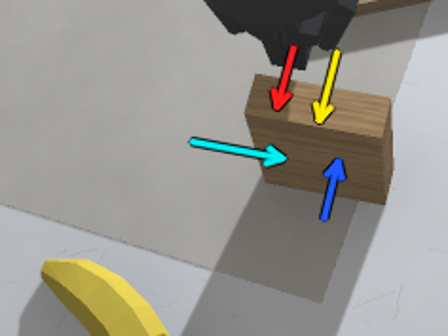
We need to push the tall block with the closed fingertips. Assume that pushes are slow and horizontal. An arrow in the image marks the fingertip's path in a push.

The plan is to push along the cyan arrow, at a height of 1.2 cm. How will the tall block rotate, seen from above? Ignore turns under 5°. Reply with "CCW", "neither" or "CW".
neither

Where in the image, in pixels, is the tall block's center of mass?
(324, 143)

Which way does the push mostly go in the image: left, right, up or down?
right

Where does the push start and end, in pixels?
From (192, 141) to (282, 158)
